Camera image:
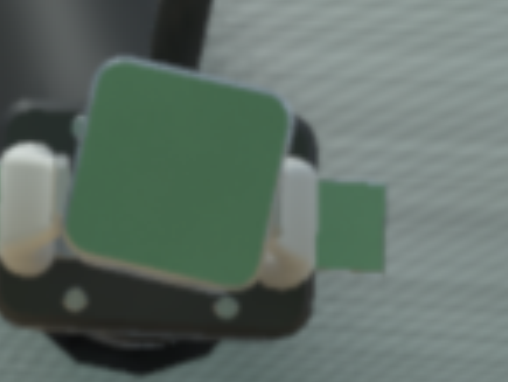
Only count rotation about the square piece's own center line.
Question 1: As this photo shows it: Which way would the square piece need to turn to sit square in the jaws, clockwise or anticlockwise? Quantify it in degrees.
10 degrees anticlockwise
